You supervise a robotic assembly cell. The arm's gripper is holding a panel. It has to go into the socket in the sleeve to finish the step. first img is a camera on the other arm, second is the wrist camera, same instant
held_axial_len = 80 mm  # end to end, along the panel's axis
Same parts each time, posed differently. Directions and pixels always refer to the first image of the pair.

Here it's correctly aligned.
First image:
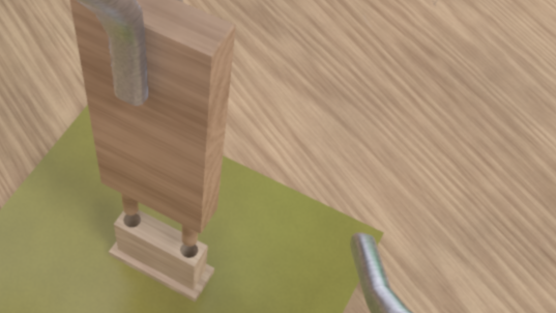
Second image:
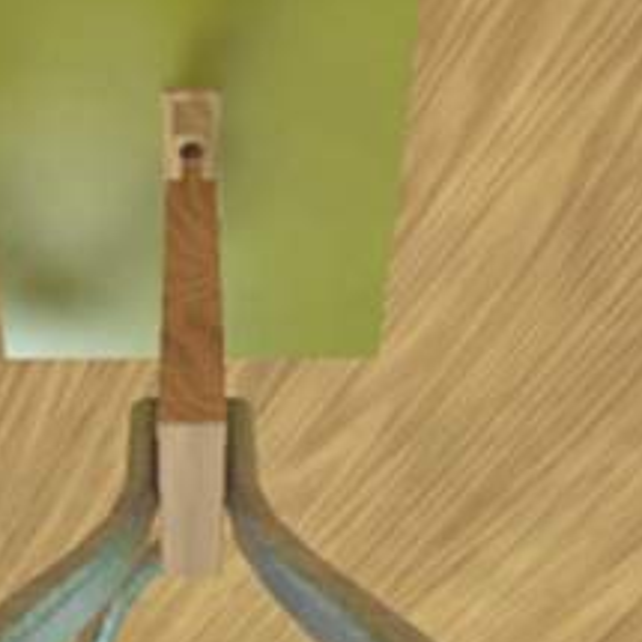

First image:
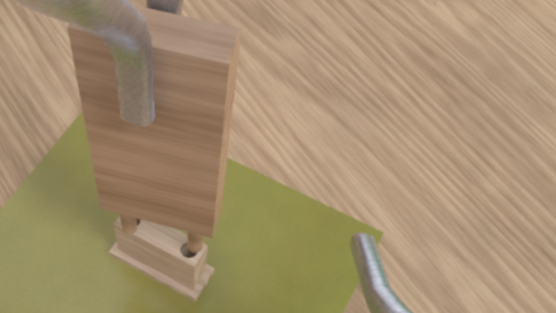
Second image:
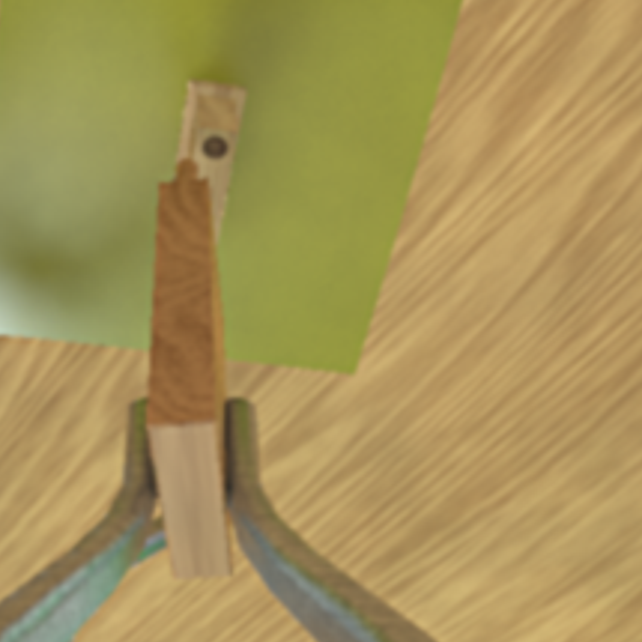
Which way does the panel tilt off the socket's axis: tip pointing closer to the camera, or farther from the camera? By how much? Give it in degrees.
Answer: 0 degrees
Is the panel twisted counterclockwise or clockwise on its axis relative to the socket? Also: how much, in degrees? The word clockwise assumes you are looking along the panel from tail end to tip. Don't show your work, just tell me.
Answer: Counterclockwise, 14 degrees
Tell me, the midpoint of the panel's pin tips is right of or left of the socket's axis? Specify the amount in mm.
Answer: Right, 0.5 mm
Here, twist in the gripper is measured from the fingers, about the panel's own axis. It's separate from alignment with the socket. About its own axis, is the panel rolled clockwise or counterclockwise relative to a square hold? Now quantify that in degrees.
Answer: Counterclockwise, 6 degrees
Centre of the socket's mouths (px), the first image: (160, 234)
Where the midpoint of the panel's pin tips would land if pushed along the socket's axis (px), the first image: (162, 245)
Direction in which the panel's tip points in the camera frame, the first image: [0.00, 0.48, 0.88]

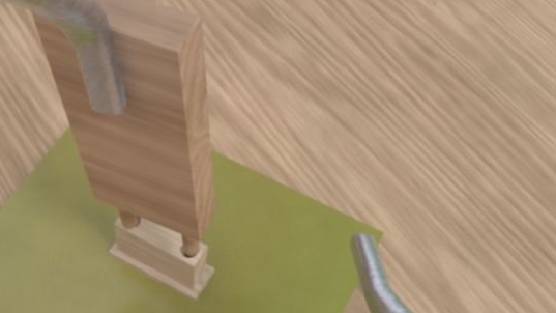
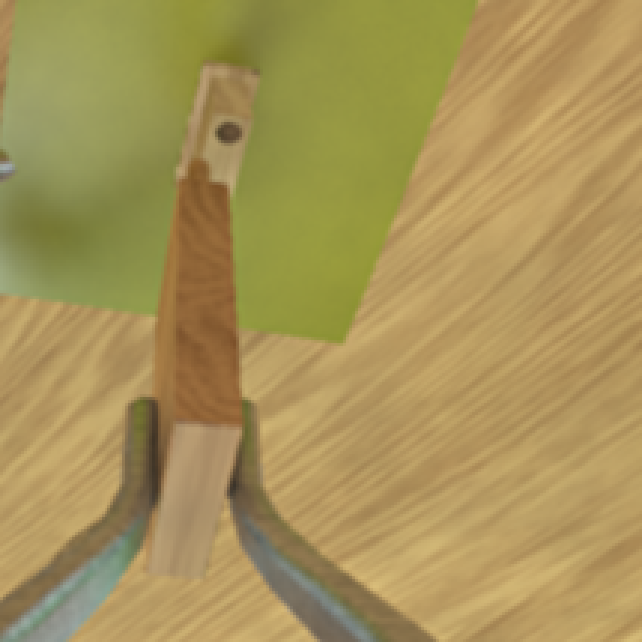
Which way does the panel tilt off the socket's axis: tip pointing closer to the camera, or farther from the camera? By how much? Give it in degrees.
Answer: Closer, 2 degrees
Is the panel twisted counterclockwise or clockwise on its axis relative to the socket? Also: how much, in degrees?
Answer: Counterclockwise, 3 degrees
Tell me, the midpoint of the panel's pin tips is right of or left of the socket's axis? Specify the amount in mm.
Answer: 0.0 mm
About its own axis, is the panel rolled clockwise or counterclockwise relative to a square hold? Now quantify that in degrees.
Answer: Clockwise, 9 degrees
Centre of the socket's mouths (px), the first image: (160, 234)
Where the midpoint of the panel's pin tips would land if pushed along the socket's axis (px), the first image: (161, 252)
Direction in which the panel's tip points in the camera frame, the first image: [0.09, 0.50, 0.86]

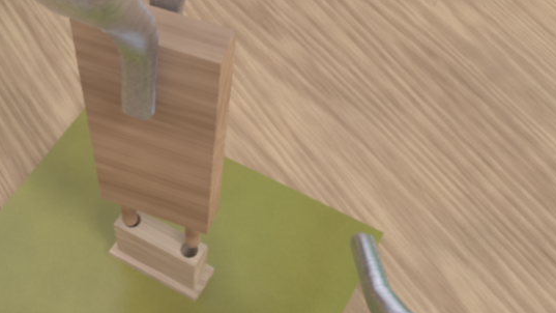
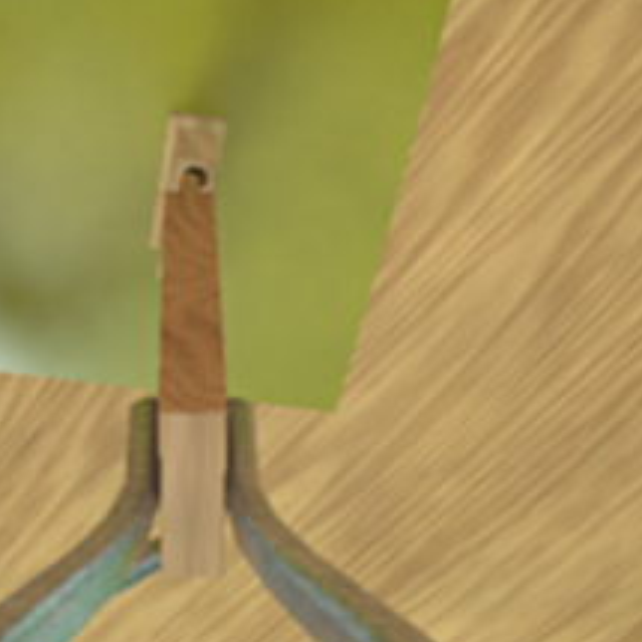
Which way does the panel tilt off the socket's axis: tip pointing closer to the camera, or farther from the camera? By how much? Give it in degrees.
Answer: 0 degrees
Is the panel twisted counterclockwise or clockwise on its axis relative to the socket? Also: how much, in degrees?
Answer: Counterclockwise, 9 degrees
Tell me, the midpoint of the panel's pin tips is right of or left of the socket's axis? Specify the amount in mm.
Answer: Right, 0.2 mm
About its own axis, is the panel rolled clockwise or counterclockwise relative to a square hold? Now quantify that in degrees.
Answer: 0 degrees
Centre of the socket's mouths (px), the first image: (160, 234)
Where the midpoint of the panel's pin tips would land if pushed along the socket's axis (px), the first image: (160, 234)
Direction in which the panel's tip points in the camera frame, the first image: [0.00, 0.48, 0.88]
